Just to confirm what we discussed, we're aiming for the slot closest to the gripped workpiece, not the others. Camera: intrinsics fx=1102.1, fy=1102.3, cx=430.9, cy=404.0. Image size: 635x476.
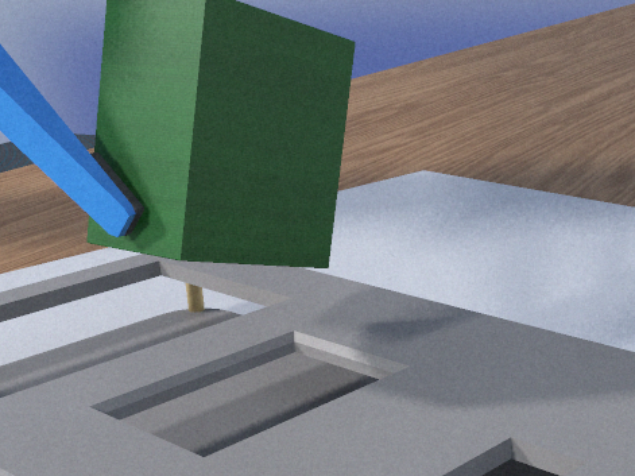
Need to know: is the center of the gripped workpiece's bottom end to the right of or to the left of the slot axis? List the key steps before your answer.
Lower end at x=213, y=256, slot at x=254, y=385
Gap along the axis ≈ 25.2 mm
Pushed straight in, it lands at x=225, y=365
Its miss has a component of 27.1 px to the left
Scale that way ≈ 4.63 px/mm
Offset = 27.1 / 4.63 = 5.9 mm
Final answer: Left

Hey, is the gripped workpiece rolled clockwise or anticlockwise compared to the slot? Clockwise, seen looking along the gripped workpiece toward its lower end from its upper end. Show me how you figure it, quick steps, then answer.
Across its lower end, its midline runs from x=169, y=248 to x=260, y=265
Matched to the slot, that would run from x=176, y=248 to x=254, y=264
So it's rolled about 7° anticlockwise
Final answer: Anticlockwise

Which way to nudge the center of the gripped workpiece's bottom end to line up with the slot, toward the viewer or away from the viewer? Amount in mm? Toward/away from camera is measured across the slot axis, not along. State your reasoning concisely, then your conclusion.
Lower end at x=213, y=256, slot at x=254, y=385
Gap along the axis ≈ 25.2 mm
Pushed straight in, it lands at x=225, y=365
Its miss has a component of 22.6 px away from the viewer
Scale that way ≈ 1.69 px/mm
Offset = 22.6 / 1.69 = 13.4 mm
Final answer: Toward, 13.4 mm

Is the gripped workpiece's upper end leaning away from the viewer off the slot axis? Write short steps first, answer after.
If it were straight, the gripped workpiece would be seen about 74° from end-on
It's seen about 86° from end-on
Its upper end leans 86 - 74 = 12° away from the viewer, so its lower end points toward the viewer
Final answer: Yes

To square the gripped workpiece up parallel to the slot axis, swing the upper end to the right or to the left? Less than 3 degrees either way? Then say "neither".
Left

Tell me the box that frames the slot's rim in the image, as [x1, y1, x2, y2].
[101, 334, 398, 451]

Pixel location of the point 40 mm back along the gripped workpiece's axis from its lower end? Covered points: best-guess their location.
x=233, y=64

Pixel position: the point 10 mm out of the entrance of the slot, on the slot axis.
x=250, y=341

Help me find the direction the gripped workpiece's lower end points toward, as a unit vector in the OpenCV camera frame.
[-0.13, 0.98, 0.17]

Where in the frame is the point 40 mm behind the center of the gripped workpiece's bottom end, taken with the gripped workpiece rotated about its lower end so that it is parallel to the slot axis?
x=193, y=62
